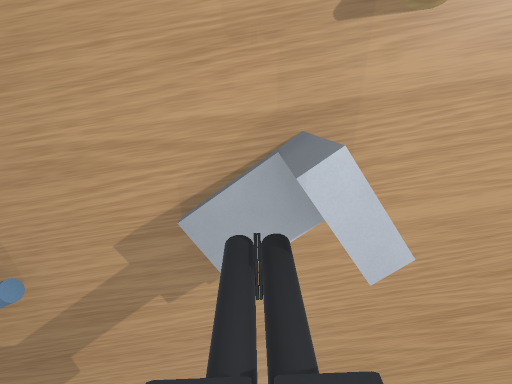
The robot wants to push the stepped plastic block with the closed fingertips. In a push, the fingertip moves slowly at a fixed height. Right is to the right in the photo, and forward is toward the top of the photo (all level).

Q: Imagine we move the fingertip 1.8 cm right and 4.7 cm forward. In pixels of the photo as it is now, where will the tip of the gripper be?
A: [300, 147]

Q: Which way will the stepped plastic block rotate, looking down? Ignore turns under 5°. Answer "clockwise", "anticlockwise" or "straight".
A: clockwise
